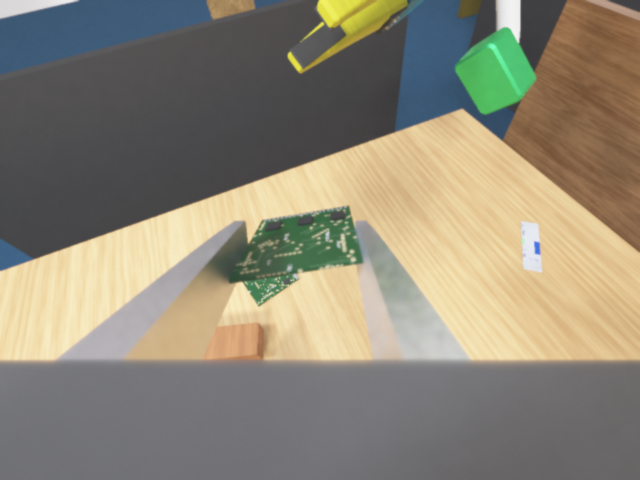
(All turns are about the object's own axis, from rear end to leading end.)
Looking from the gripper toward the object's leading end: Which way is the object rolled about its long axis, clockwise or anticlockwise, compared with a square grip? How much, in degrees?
Anticlockwise, 10°
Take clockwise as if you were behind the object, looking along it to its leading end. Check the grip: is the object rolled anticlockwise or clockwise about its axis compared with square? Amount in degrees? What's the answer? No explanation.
Anticlockwise, 10°
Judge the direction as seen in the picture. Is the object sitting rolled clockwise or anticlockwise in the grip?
Anticlockwise
